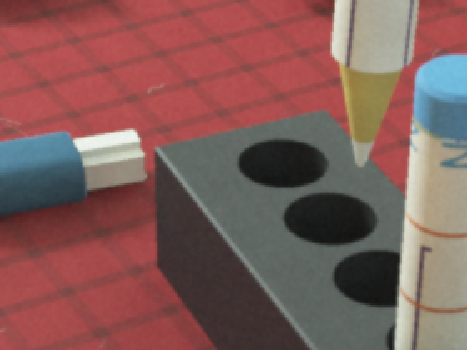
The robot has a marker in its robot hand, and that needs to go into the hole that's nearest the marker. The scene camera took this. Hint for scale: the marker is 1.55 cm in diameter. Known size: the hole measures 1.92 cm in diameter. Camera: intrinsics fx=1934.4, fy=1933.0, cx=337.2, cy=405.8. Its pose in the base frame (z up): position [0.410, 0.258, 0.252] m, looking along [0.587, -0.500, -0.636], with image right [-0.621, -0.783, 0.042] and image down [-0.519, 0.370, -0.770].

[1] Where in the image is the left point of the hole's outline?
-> (283, 216)

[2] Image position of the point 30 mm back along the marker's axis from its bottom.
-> (374, 30)

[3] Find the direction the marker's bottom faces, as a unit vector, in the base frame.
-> [0.02, 0.03, -1.00]

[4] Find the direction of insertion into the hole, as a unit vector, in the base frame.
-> [0.00, 0.00, -1.00]

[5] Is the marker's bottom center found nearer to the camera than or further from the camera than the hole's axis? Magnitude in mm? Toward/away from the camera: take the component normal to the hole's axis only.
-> Further, 2.5 mm

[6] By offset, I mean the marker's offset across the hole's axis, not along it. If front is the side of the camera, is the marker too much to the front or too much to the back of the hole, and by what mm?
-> Too much to the back, 2.5 mm.

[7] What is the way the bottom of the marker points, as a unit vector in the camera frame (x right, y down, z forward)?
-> [-0.08, 0.77, 0.63]

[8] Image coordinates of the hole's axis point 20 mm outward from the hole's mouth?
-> (334, 133)

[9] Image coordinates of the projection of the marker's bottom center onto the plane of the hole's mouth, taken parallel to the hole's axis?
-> (357, 213)

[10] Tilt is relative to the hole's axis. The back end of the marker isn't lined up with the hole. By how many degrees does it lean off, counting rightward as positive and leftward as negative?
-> +2°

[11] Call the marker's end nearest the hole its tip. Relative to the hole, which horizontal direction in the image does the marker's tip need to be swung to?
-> Right

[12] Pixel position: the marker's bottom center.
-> (360, 164)

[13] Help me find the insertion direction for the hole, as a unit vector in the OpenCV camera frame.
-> [-0.04, 0.77, 0.64]

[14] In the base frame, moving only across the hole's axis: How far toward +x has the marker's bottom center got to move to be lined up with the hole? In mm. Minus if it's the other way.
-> 1.7

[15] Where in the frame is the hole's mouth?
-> (330, 218)
